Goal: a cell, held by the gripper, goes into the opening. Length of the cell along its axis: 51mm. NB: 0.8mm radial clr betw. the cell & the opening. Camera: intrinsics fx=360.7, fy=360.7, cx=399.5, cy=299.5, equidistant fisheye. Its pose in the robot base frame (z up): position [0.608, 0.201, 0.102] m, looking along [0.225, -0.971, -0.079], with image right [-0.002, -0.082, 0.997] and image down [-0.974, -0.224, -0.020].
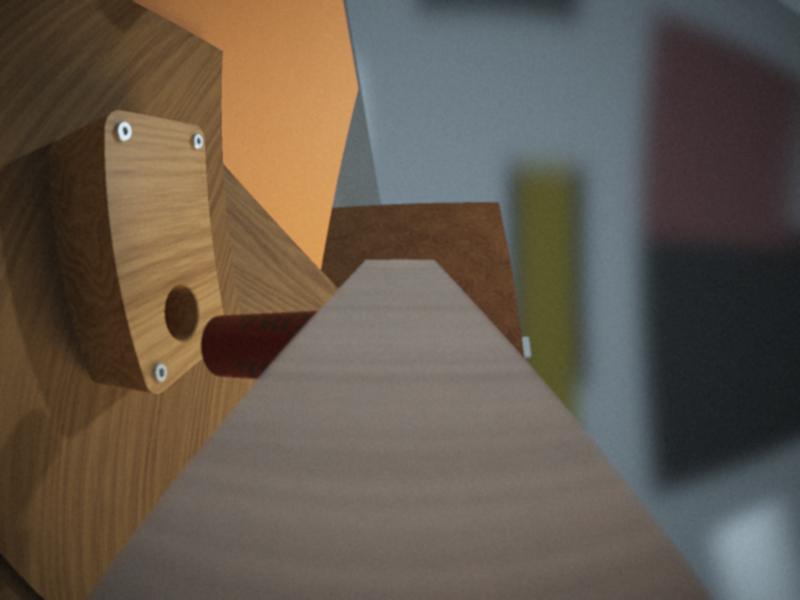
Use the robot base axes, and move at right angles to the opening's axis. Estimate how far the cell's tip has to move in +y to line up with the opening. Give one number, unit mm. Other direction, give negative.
-9.8

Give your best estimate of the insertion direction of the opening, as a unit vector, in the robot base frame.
[0.00, 0.00, -1.00]

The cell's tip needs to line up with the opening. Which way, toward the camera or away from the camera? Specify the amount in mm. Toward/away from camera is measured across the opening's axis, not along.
11.2 mm away

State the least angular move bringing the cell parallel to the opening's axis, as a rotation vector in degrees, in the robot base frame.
[8, 0, 0]

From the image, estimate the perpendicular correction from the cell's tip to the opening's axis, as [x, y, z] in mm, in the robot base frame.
[10.0, -9.8, 0.0]

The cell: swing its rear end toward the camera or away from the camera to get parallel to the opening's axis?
away

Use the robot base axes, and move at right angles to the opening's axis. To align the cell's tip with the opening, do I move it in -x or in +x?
+x

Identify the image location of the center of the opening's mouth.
(182, 312)

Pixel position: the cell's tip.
(220, 346)

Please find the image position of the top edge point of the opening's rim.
(183, 284)

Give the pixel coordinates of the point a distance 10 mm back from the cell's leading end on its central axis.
(253, 346)

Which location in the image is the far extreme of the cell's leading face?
(238, 344)

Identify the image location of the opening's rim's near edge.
(165, 311)

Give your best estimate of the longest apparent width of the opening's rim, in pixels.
56

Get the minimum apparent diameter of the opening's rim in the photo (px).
33

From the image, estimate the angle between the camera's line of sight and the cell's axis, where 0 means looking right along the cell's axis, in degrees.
49

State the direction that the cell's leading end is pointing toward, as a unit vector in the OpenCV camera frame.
[-0.97, 0.06, 0.22]

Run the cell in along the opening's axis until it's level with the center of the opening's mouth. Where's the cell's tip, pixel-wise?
(157, 343)
